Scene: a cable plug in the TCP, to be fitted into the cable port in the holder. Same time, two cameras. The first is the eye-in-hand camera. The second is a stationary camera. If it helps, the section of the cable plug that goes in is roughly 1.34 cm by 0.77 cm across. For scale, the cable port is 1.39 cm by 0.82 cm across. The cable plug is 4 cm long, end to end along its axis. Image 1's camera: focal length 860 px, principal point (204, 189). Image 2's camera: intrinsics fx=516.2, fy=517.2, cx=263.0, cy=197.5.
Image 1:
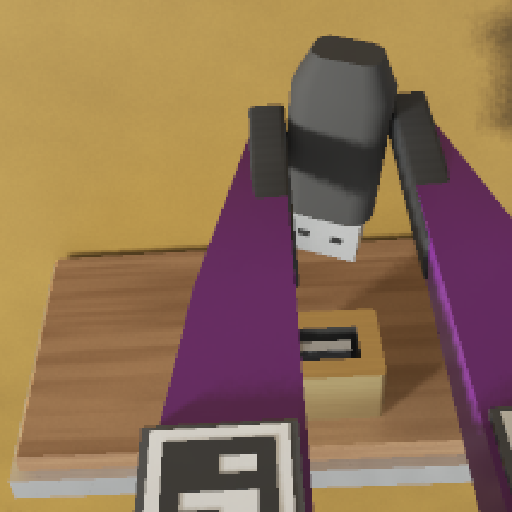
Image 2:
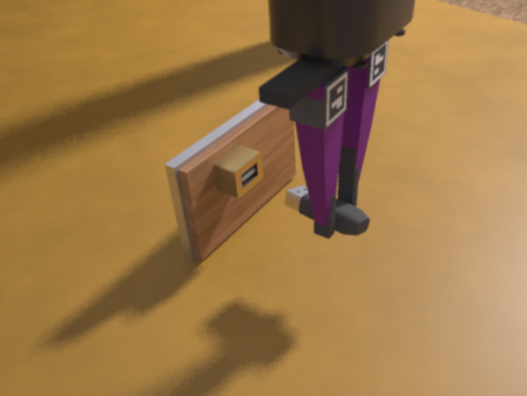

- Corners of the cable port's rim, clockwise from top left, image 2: (241, 175), (257, 162), (258, 175), (242, 188)
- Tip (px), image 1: (322, 240)
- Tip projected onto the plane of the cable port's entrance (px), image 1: (323, 333)
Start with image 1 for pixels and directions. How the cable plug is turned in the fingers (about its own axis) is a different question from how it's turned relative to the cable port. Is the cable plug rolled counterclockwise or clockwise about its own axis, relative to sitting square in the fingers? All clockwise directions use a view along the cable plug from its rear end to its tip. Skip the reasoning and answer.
Clockwise
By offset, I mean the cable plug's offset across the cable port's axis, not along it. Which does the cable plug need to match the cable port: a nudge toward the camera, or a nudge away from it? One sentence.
It needs a nudge toward the camera.
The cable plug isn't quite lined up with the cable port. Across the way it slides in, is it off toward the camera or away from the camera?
away
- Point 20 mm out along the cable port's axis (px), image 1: (323, 275)
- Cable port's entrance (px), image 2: (249, 175)
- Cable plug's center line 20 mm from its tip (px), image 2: (326, 209)
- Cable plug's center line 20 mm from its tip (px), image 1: (334, 155)
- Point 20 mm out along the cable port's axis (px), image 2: (281, 186)
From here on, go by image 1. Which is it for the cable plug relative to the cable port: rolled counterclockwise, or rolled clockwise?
Clockwise
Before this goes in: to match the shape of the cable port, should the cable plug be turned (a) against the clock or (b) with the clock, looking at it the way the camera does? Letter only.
a
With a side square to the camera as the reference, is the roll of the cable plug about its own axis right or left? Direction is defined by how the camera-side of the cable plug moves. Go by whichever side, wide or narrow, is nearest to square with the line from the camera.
Left
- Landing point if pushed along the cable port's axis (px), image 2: (250, 179)
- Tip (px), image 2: (293, 194)
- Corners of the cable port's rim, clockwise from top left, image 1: (288, 329), (356, 326), (361, 358), (291, 361)
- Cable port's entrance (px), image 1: (324, 343)
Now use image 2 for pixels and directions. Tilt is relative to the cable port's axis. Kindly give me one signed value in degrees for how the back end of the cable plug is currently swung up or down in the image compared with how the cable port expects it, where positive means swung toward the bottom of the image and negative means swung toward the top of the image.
+5°
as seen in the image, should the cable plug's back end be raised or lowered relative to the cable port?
it should be raised.
